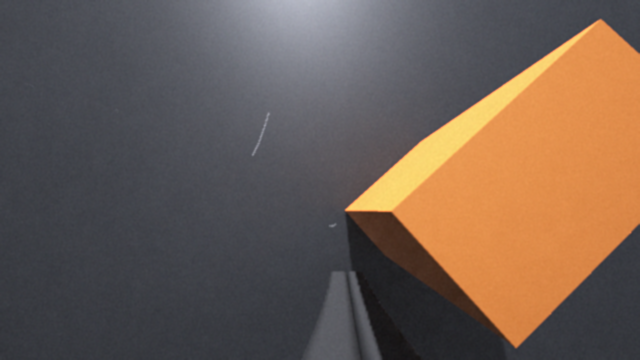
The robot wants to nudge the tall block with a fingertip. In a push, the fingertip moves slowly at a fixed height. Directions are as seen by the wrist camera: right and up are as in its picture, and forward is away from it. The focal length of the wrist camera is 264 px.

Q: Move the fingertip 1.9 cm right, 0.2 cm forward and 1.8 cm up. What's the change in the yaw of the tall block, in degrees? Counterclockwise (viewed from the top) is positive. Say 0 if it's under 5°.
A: 10
